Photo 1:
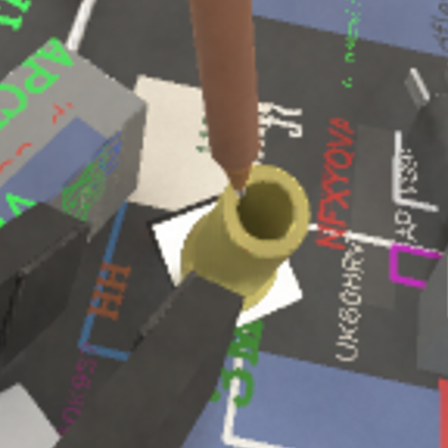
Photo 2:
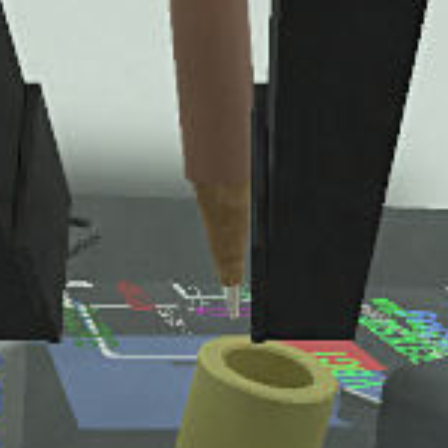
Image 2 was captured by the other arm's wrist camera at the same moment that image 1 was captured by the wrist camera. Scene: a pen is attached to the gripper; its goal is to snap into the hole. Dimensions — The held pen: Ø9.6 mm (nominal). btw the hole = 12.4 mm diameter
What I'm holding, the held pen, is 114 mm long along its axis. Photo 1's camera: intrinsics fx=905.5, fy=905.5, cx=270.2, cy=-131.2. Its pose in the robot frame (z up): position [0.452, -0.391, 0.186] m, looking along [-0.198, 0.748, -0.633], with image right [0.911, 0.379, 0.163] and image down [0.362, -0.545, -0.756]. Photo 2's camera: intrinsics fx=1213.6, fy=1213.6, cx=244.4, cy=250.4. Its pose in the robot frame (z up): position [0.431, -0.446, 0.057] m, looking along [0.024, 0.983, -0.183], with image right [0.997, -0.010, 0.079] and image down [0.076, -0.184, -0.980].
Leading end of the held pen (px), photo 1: (240, 196)
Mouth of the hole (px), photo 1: (266, 209)
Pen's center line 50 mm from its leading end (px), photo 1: (225, 49)
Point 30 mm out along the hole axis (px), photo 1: (306, 155)
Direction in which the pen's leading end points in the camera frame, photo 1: [0.03, 0.73, 0.68]
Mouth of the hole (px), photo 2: (269, 365)
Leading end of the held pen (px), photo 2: (234, 317)
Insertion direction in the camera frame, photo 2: [-0.23, 0.92, 0.30]
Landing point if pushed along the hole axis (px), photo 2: (222, 364)
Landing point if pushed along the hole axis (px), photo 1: (233, 207)
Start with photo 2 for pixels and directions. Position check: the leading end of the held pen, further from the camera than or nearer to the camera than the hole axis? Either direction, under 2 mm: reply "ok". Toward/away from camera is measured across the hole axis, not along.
Nearer
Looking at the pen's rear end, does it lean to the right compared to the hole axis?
No
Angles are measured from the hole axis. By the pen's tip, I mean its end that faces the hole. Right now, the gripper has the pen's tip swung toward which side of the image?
Right
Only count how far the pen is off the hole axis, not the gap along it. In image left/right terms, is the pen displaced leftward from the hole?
Yes
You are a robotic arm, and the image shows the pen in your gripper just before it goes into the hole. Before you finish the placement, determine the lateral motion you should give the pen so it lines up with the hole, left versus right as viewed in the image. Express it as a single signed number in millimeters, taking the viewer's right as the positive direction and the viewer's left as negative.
+6.1 mm
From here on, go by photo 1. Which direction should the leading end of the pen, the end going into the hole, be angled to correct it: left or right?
left
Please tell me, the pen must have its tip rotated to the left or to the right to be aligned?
To the left.
